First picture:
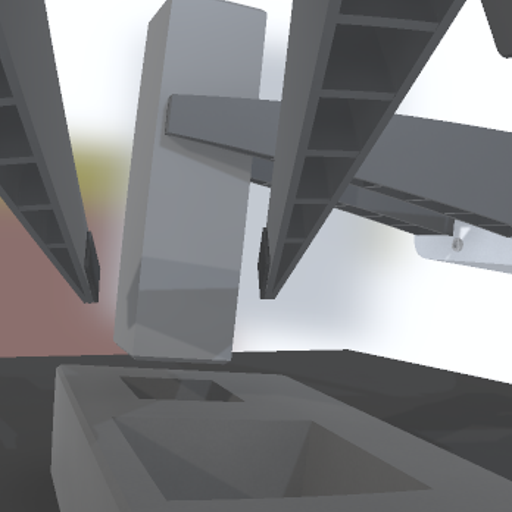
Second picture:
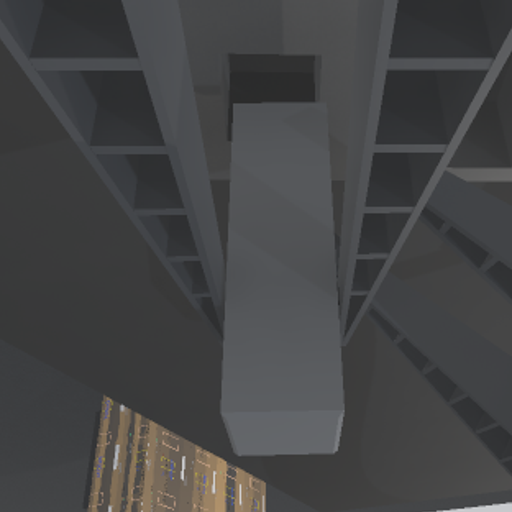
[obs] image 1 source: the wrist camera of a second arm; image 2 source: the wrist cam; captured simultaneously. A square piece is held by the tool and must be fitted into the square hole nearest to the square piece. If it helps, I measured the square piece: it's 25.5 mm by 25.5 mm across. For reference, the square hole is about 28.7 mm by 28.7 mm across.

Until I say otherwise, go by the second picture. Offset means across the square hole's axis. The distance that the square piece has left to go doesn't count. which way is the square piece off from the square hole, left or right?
right
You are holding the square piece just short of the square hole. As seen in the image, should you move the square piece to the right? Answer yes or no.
No
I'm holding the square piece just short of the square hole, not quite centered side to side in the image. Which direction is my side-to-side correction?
Leftward.
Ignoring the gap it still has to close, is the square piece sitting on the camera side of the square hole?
No
